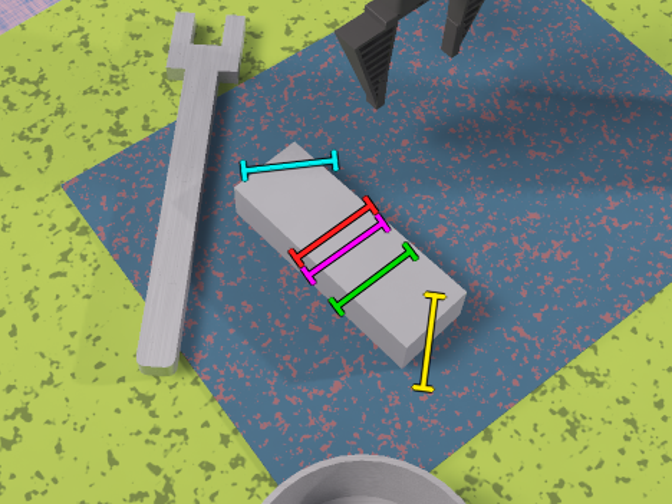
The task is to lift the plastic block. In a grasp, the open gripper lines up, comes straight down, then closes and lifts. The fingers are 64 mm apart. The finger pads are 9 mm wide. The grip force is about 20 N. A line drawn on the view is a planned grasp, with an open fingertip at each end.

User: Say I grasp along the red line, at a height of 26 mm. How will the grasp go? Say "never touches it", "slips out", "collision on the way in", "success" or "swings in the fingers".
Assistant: success
